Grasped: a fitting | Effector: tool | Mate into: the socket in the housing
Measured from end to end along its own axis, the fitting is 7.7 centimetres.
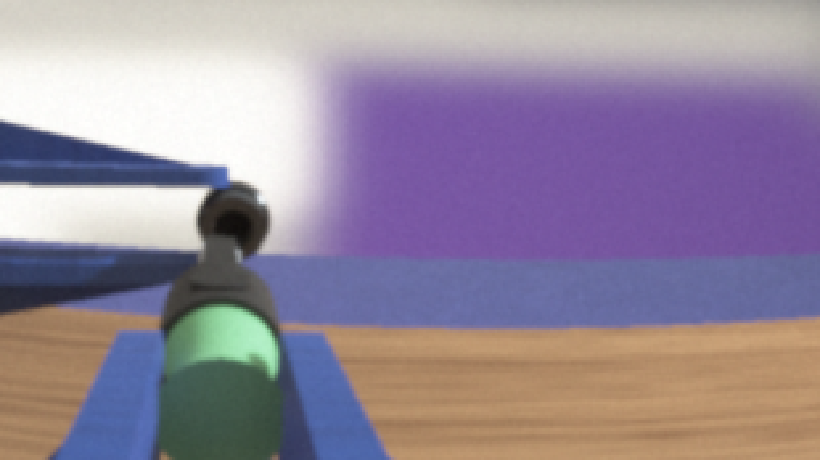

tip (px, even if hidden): (219, 254)
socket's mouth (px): (233, 229)
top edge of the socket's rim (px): (233, 210)
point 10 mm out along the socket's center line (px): (233, 237)
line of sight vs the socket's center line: 9.3°
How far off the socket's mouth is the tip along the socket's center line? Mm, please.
Can't tell exactly when looking along the axis: roughly 16 to 35 mm. A side view would help.
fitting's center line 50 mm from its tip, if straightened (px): (212, 326)
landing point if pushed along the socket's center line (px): (221, 233)
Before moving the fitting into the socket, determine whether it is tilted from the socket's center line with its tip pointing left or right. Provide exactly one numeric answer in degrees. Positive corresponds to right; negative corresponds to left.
-1.1
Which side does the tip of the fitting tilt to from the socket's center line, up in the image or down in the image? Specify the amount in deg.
up, 1.7°
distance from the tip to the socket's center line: 3 mm
